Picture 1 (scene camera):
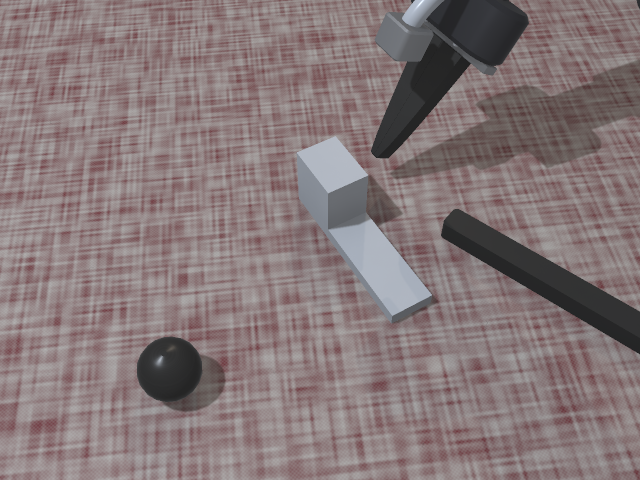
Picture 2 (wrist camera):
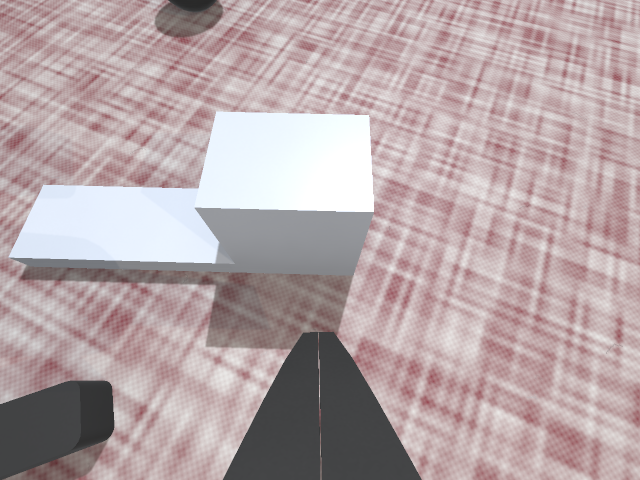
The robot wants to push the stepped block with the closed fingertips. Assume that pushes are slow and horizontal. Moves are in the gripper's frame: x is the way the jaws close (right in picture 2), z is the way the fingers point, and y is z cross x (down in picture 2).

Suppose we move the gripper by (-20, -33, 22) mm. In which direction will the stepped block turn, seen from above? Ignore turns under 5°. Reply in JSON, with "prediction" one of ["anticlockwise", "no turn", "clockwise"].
{"prediction": "no turn"}

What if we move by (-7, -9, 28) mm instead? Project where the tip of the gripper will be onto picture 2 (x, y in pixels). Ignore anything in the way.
(298, 292)
